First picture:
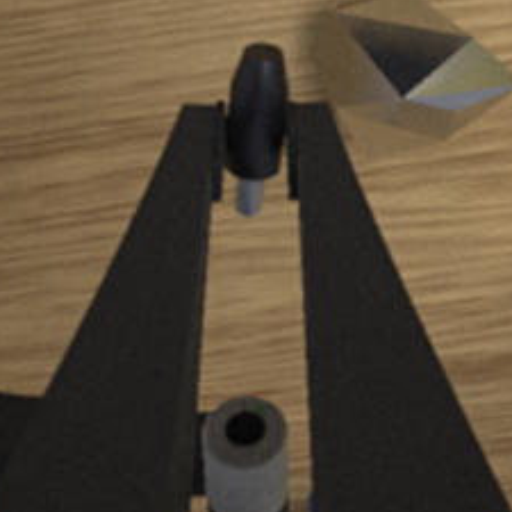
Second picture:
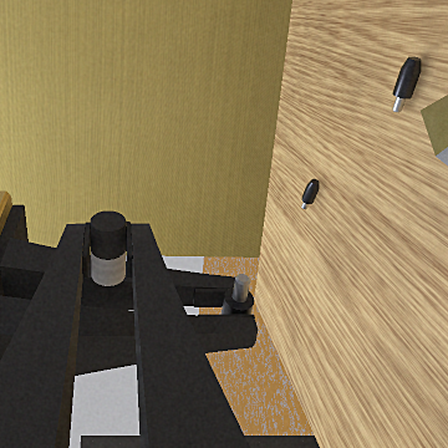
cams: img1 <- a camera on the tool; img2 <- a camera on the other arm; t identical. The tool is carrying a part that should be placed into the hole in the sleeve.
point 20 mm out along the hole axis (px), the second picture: [108, 315]

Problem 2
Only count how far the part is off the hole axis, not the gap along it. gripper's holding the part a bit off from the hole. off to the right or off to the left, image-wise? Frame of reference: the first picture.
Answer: to the right

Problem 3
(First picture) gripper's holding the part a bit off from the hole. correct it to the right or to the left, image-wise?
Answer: to the left
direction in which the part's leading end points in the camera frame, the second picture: [0.02, -0.84, -0.55]
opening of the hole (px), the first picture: [245, 429]
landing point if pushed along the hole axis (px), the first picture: [247, 212]
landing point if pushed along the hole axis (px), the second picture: [243, 277]

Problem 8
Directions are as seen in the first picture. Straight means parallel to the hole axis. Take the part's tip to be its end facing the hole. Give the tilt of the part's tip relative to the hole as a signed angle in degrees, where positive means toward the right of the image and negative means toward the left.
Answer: -6°

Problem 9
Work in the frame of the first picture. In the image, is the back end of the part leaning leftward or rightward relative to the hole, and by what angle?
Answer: Rightward, 6°
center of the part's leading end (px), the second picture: [243, 277]
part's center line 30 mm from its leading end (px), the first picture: [261, 76]
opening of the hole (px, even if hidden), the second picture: [108, 275]
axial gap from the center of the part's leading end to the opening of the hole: 0.04 cm
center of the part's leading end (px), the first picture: [247, 210]
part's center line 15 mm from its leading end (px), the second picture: [237, 305]
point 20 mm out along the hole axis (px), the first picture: [241, 322]

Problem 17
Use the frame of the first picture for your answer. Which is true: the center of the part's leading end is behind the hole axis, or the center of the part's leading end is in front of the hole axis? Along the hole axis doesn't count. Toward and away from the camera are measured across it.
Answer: behind

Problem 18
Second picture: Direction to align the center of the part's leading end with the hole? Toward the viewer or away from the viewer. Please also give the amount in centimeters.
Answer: toward, 0.60 cm
